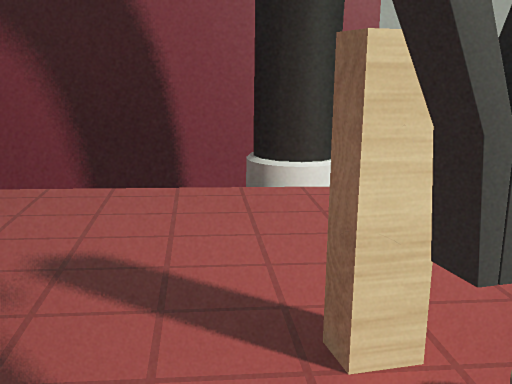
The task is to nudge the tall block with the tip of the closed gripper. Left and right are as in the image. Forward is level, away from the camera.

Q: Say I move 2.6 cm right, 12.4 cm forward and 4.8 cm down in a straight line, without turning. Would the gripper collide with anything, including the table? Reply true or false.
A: true
